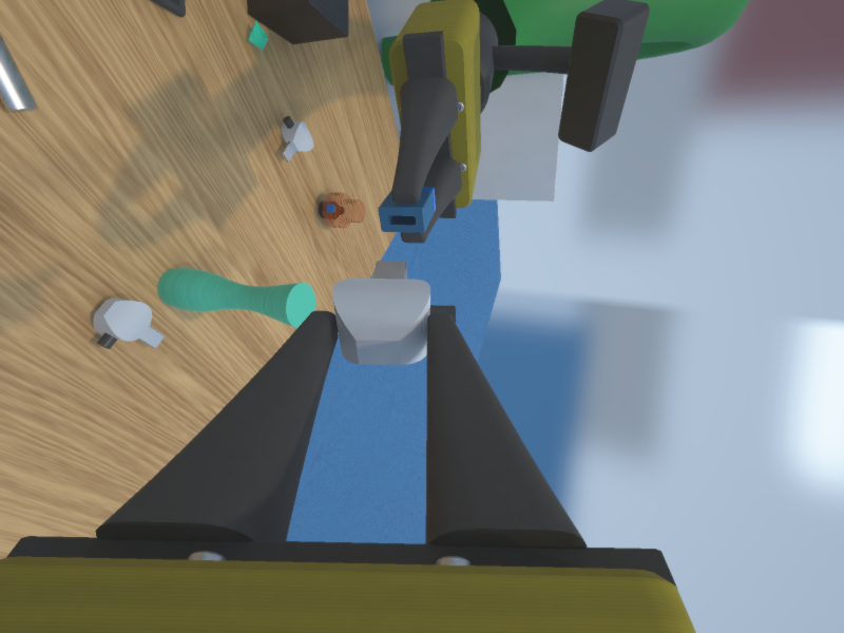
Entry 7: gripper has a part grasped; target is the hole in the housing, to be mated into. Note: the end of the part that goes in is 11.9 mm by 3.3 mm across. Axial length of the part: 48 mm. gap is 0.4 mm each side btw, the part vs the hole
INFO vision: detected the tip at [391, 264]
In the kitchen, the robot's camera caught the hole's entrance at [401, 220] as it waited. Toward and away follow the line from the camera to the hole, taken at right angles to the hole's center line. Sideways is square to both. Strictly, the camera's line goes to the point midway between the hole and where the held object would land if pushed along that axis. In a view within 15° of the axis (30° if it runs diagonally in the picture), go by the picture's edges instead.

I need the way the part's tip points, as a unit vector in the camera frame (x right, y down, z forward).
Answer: [0.01, -0.62, 0.78]

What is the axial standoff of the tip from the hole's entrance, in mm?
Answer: 31.1 mm

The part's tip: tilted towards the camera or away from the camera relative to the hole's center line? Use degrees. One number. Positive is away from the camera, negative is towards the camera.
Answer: +6

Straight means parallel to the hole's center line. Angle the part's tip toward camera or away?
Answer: toward

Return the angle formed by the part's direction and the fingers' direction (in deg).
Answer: 0 deg

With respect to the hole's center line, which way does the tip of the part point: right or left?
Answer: Left

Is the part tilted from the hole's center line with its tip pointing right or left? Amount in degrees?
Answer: Left, 10 deg

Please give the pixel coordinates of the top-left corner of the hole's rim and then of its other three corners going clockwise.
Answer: [386, 215], [415, 216], [416, 225], [388, 224]

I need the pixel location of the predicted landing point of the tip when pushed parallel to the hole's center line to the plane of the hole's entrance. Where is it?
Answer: [411, 228]

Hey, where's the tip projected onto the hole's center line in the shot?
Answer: [380, 255]

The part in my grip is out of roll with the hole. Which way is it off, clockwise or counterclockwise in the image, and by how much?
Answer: Clockwise, by 5°.

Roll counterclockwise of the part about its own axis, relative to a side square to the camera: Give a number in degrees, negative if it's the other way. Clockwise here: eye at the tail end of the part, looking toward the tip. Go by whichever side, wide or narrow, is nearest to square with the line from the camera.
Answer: +9

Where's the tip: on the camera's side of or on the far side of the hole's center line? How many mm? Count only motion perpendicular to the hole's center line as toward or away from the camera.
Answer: Far side, 0.7 mm

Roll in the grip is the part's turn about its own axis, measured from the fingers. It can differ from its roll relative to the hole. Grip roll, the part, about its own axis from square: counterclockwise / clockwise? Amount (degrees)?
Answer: 0 deg
